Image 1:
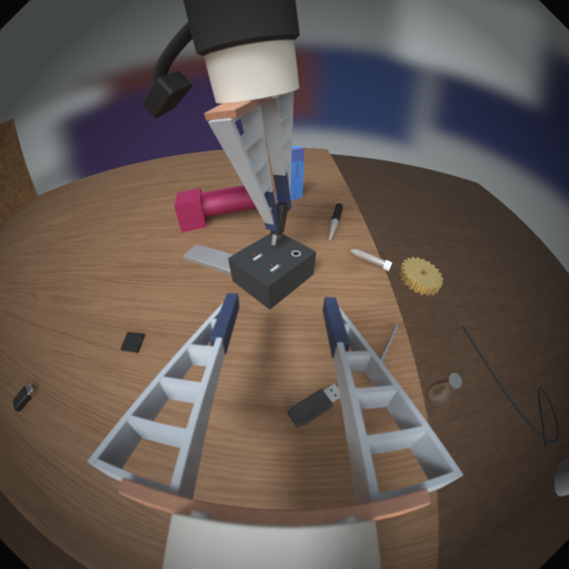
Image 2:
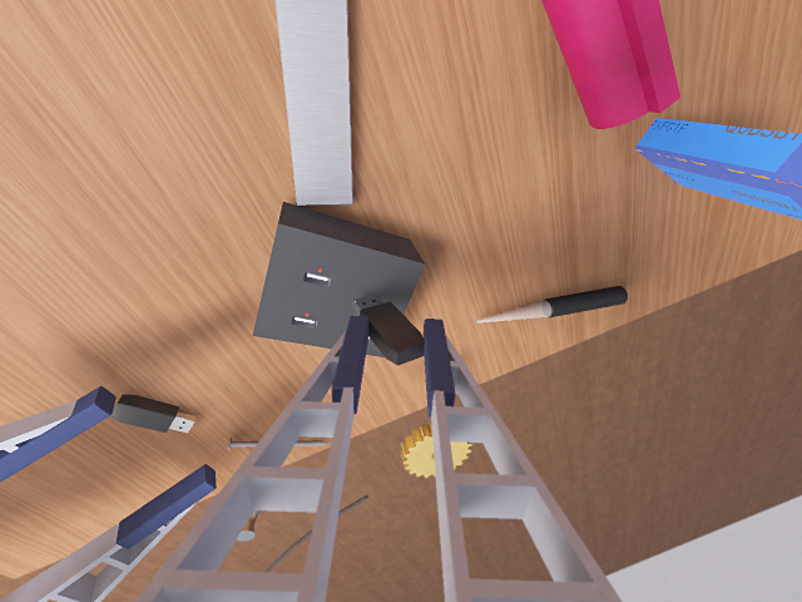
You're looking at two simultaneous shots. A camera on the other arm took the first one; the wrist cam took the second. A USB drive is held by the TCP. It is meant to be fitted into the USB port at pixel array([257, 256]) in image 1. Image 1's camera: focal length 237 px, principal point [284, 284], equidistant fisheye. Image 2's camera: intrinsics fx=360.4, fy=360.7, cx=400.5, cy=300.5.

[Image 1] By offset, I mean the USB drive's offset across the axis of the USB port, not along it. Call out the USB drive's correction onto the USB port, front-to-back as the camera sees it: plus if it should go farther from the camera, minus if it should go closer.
-13.8 mm
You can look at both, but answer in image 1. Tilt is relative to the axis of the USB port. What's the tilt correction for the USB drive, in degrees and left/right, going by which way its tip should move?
11.0° right
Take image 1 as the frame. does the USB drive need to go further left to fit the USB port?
yes
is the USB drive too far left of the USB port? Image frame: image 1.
no
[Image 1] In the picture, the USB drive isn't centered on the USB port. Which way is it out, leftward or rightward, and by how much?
Rightward, 19.3 mm
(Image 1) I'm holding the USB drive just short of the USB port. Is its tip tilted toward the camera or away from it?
Toward the camera.
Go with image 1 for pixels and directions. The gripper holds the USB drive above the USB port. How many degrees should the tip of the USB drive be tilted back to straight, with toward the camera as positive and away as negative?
-15.2°
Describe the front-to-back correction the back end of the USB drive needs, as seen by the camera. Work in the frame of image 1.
Leaning toward the camera
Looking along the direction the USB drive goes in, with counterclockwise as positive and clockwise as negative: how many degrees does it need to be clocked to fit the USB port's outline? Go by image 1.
-18.8°
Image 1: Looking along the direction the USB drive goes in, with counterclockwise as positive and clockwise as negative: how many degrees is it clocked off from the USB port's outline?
18.8°
